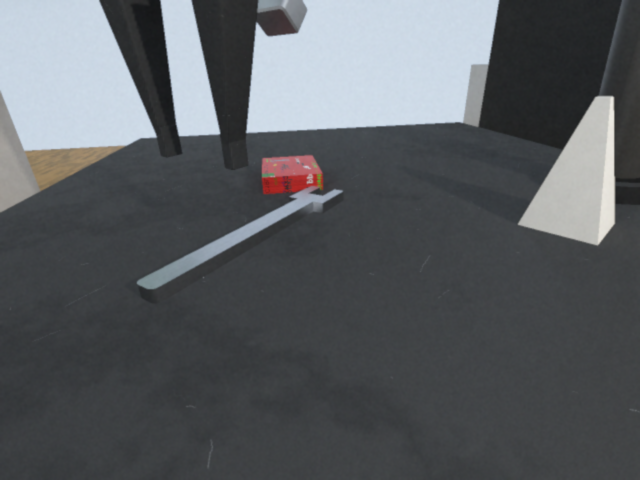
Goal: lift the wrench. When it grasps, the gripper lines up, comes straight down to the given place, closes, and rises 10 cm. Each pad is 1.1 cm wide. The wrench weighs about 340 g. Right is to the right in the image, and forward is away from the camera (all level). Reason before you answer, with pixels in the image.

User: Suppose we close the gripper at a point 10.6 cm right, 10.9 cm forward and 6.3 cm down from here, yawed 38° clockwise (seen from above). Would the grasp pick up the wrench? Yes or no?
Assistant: Open fingertips: [331, 184] and [351, 202]
Their height above the table: 0.2 cm
Way in: clear.
The fingers overlap it by 0.8 cm from their tips.
They only catch its edge, so the first finger pushes it aside.
Answer: No
